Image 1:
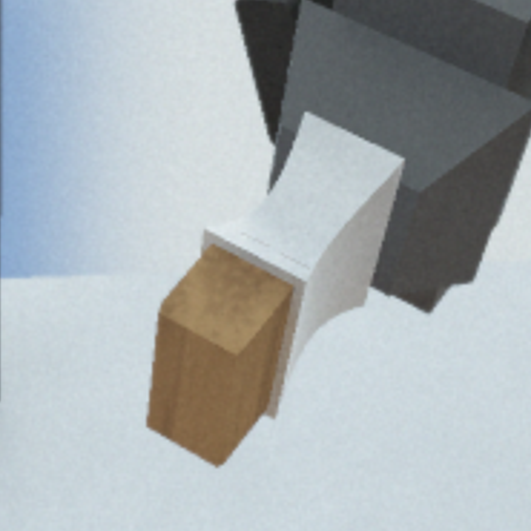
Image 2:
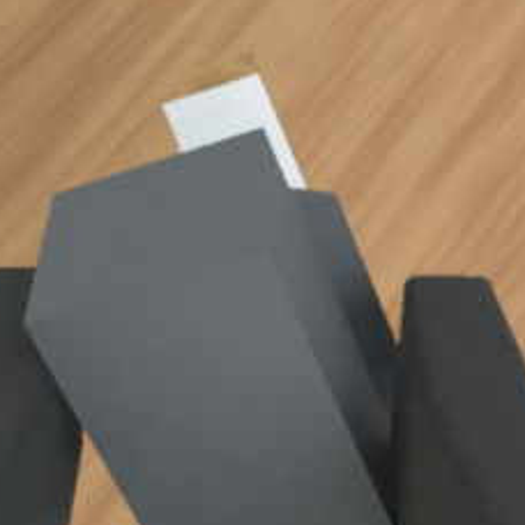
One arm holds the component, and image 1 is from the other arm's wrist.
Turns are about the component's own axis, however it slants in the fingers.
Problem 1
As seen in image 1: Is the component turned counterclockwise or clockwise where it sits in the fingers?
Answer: Clockwise
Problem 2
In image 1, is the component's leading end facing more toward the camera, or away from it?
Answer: Toward
